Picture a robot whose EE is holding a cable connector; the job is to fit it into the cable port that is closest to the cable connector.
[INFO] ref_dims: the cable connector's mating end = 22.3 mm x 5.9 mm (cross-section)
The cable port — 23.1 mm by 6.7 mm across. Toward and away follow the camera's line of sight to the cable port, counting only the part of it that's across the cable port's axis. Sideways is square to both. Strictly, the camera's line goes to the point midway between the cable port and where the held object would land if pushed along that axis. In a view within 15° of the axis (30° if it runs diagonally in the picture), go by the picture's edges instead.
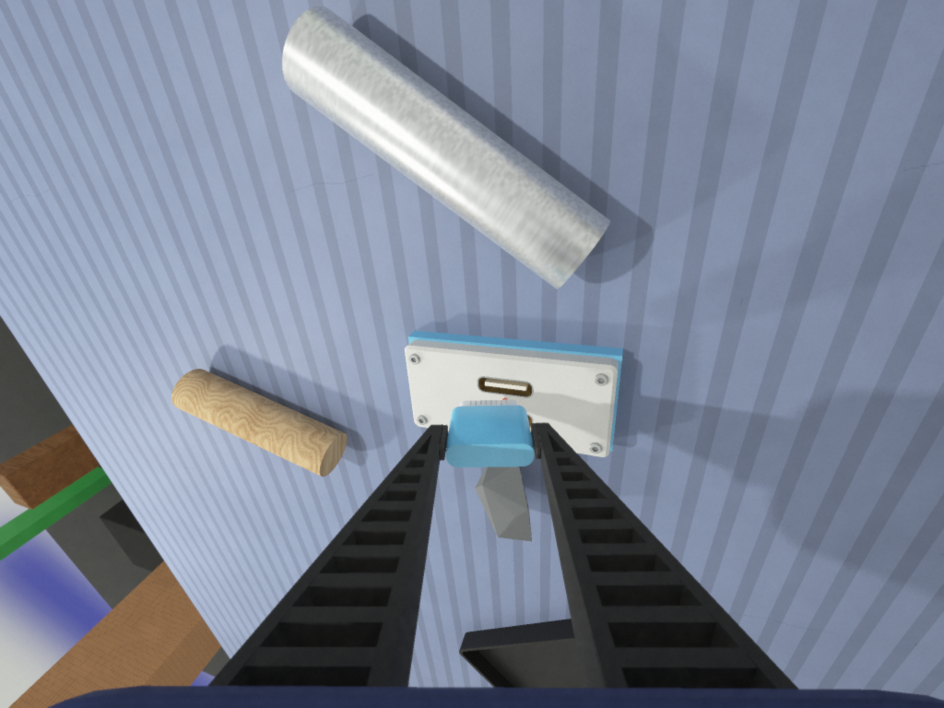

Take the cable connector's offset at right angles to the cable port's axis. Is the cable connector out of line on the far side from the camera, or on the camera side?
On the far side from the camera, 0.8 mm.
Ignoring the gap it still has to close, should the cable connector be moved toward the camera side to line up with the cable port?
Yes
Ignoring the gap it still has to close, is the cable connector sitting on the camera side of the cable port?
No
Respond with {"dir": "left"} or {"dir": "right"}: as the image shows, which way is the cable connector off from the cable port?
{"dir": "left"}
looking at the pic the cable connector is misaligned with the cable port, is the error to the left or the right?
to the left
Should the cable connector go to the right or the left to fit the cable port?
It should go to the right.
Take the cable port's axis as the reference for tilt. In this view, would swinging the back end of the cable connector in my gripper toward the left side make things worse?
No
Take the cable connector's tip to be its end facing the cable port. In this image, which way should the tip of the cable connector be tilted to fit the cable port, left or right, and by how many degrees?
Right, 14 degrees
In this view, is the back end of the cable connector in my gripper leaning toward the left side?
No
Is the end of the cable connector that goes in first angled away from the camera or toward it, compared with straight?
away
